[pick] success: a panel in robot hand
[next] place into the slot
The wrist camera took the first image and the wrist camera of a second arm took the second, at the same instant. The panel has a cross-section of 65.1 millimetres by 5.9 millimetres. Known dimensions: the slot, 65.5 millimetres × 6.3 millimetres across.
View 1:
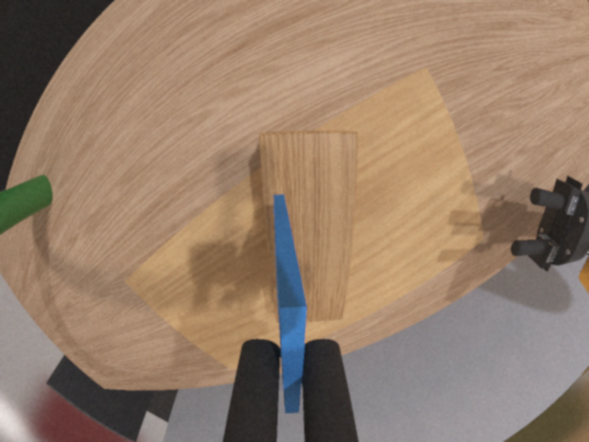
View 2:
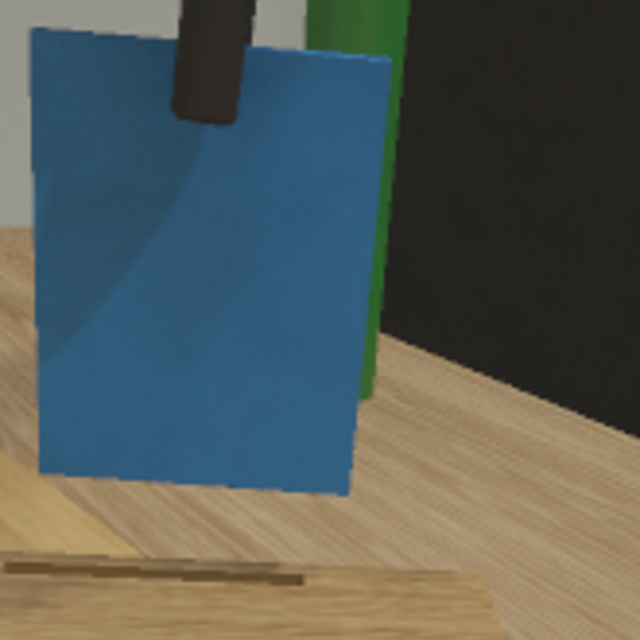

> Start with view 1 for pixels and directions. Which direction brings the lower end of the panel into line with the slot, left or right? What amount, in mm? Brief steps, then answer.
Leading end at [279, 246], slot at [281, 241]
Gap along the axis ≈ 22.2 mm
Pushed straight in, it lands at [281, 230]
Its miss has a component of 1.3 px left
Scale that way ≈ 1.43 px/mm
Offset = 1.3 / 1.43 = 0.9 mm
So: right, 0.9 mm

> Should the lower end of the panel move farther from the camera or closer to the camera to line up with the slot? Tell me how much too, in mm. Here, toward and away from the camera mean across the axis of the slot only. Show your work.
View 1: leading end at [279, 246], slot at [281, 241]
View 2: leading end at [196, 480], slot at [155, 573]
Let g be the gap along the axis, d the offset away from view 1's camera, and s the offset to the right in view 1
s ≈ -0.9 mm
In view 1 it looks 3.2 mm out along the axis: 0.47 g + 0.88 d + 0.01 s = 3.2
In view 2 it looks 20.0 mm out along the axis: 0.91 g + 0.08 d - 0.4 s = 20.0
Solving: g = 22.3 mm, d = -8.3 mm
So: farther, 8.3 mm

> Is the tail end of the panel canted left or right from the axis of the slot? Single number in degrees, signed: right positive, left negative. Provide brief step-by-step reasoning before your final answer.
Leading end at [279, 246]
50 mm back along its center line: [284, 303]
If it were straight, that would be at [275, 304]
The difference has a component of 9.3 px right
At about 2.37 px/mm, that's 9.3 / 2.37 = 3.9 mm
Its tail end leans asin(3.9 / 50) = 4° that way, so its leading end points left
So: 4

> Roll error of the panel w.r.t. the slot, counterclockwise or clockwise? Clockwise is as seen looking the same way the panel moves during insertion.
clockwise

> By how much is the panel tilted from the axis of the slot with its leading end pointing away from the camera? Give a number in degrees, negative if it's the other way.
1
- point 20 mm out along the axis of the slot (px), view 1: [280, 256]
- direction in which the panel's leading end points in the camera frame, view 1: [-0.08, -0.40, 0.91]
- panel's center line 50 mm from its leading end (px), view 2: [205, 245]
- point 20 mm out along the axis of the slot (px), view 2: [156, 487]
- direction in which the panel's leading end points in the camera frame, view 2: [-0.08, 0.90, 0.43]
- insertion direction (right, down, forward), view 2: [-0.07, 0.93, 0.36]
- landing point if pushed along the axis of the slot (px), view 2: [193, 575]
